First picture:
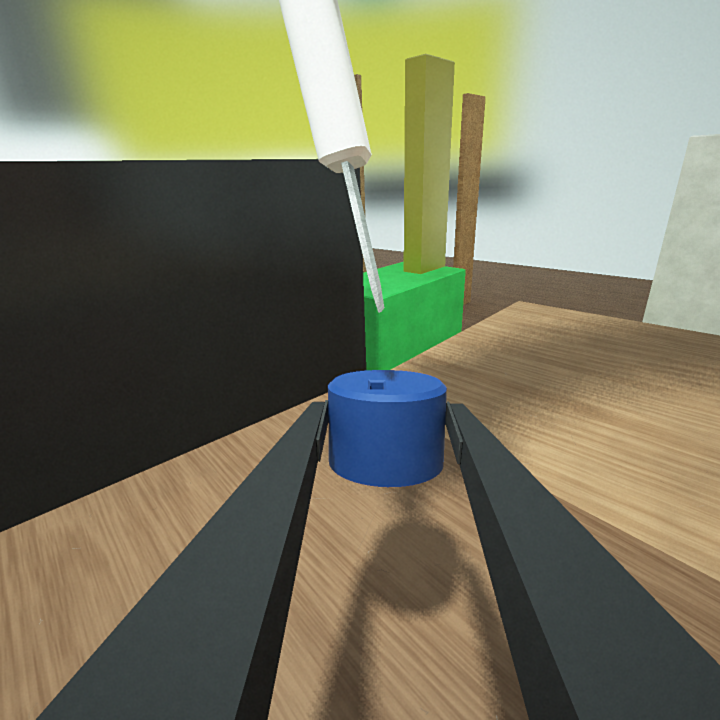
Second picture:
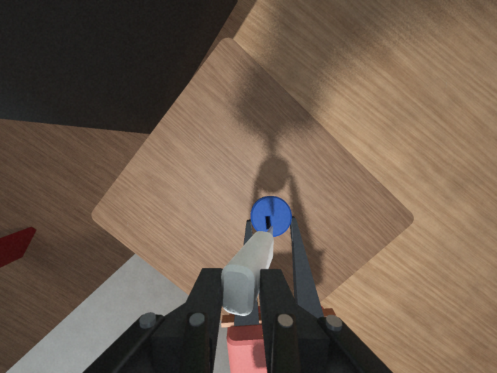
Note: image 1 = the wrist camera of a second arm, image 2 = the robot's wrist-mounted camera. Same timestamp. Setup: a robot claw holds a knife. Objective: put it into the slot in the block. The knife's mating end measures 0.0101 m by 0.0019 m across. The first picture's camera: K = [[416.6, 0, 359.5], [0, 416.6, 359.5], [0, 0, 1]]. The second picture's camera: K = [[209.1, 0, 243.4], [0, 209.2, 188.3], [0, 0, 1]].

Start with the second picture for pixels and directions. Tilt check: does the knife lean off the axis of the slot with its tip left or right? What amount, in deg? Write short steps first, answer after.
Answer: Tip at (272, 230)
50 mm back along its center line: (262, 247)
If it were straight, that would be at (279, 242)
The difference has a component of 17.3 px left
At about 1.49 px/mm, that's 17.3 / 1.49 = 11.6 mm
Its rear end leans asin(11.6 / 50) = 13° that way, so its tip points right
So: 13 degrees right

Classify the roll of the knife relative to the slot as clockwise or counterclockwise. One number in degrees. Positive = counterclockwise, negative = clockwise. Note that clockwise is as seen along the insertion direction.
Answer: -8

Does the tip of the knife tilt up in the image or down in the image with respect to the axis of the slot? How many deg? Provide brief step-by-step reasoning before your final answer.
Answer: Tip at (272, 230)
50 mm back along its center line: (262, 247)
If it were straight, that would be at (279, 242)
The difference has a component of 6.0 px down in the image
At about 1.5 px/mm, that's 6.0 / 1.5 = 4.0 mm
Its rear end leans asin(4.0 / 50) = 5° that way, so its tip points up in the image
So: 5 degrees up

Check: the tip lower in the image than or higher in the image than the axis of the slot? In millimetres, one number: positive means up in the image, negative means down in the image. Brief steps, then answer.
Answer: Tip at (272, 230), slot at (268, 222)
Gap along the axis ≈ 26.4 mm
Pushed straight in, it lands at (269, 226)
Its miss has a component of 4.0 px down in the image
Scale that way ≈ 0.97 px/mm
Offset = 4.0 / 0.97 = 4.1 mm
So: -4.1
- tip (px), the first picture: (381, 310)
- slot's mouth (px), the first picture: (377, 384)
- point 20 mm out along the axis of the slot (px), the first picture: (377, 327)
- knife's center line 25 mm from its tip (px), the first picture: (363, 233)
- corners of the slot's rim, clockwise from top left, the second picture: (265, 216), (270, 215), (271, 228), (266, 228)
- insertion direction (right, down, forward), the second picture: [0.04, 0.04, 1.00]
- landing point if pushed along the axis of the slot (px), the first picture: (380, 387)

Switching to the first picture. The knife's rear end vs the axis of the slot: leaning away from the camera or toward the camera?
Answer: toward

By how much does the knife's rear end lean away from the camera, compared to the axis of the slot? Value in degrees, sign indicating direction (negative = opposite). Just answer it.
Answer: -4
